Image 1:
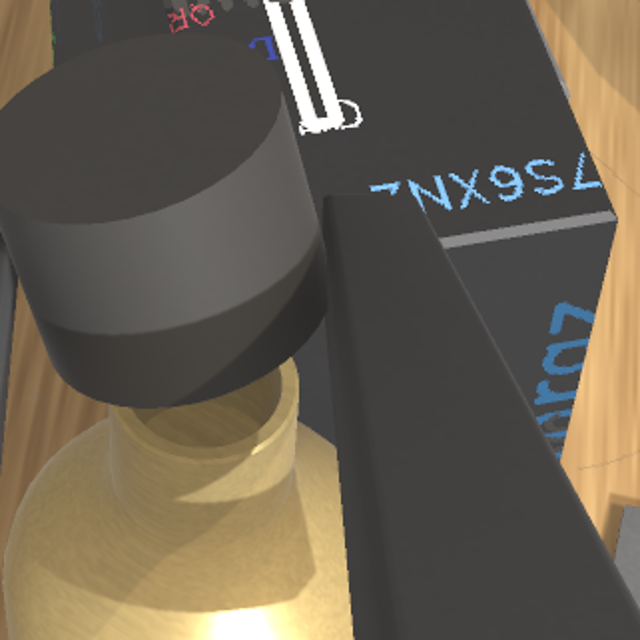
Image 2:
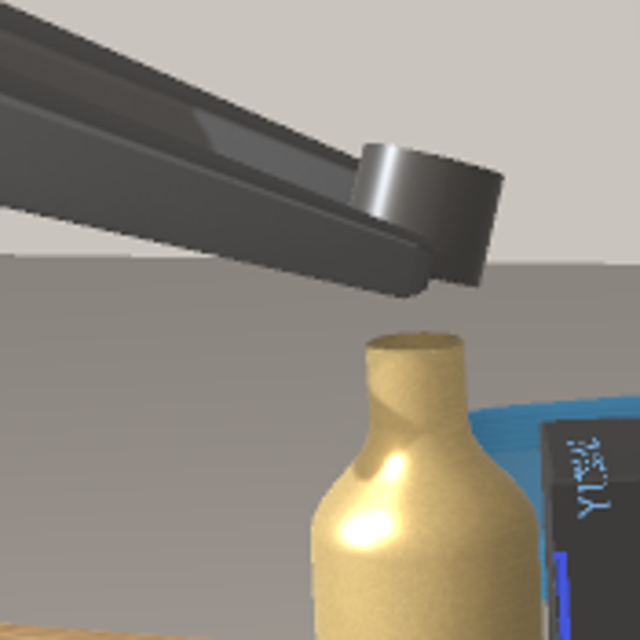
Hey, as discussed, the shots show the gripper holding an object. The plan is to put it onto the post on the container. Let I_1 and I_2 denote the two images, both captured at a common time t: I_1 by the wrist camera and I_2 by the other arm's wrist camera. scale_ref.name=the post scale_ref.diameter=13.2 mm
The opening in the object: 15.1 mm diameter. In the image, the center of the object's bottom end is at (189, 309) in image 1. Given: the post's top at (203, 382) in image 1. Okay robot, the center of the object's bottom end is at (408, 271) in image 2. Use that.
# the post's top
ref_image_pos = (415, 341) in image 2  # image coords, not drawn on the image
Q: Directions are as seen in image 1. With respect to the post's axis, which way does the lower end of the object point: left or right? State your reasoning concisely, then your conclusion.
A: Lower end at (189, 309)
10 mm back along its center line: (149, 190)
If it were straight, that would be at (190, 211)
The difference has a component of 41.0 px left
At about 16.01 px/mm, that's 41.0 / 16.01 = 2.6 mm
Its tail end leans asin(2.6 / 10) = 15° that way, so its lower end points right
Final answer: Right
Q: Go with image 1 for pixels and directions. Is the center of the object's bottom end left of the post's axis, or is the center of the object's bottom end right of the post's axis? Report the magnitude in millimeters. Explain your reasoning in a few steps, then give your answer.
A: Lower end at (189, 309), post at (203, 382)
Gap along the axis ≈ 9.2 mm
Pushed straight on, it lands at (188, 390)
Its miss has a component of 15.4 px left
Scale that way ≈ 14.55 px/mm
Offset = 15.4 / 14.55 = 1.1 mm
Final answer: Left, 1.1 mm
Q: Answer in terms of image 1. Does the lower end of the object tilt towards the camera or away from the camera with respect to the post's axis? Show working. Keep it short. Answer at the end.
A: Lower end at (189, 309)
10 mm back along its center line: (149, 190)
If it were straight, that would be at (190, 211)
The difference has a component of 27.1 px away from the camera
At about 12.3 px/mm, that's 27.1 / 12.3 = 2.2 mm
Its tail end leans asin(2.2 / 10) = 13° that way, so its lower end points towards the camera
Final answer: Towards
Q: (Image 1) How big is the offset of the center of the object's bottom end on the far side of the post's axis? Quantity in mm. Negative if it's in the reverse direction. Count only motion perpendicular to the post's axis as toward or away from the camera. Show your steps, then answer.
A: Image 1: lower end at (189, 309), post at (203, 382)
Image 2: lower end at (408, 271), post at (415, 341)
Let g be the gap along the axis, d the offset away from image 1's camera, and s the offset to the right in image 1
s ≈ -1.1 mm
In image 1 it looks 4.8 mm out along the axis: 0.58 g + 0.82 d = 4.8
In image 2 it looks 9.2 mm out along the axis: 0.98 g - 0.05 d - 0.2 s = 9.2
Solving: g = 9.1 mm, d = -0.6 mm
Final answer: -0.6
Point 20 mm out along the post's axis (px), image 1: (207, 195)
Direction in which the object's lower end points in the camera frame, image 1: [0.25, 0.76, 0.60]
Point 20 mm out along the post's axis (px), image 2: (407, 191)
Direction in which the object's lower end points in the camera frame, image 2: [-0.23, 0.96, -0.14]
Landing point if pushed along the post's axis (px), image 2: (412, 340)
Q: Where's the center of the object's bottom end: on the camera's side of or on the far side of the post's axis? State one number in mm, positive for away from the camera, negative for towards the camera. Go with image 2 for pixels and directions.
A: 1.2
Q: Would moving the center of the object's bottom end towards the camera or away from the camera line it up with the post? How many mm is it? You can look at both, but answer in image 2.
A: Towards, 1.2 mm
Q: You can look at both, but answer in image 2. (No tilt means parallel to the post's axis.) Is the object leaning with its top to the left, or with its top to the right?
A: Top to the right
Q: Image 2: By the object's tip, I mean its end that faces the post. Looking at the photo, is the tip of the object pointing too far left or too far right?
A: It's pointing too far left.
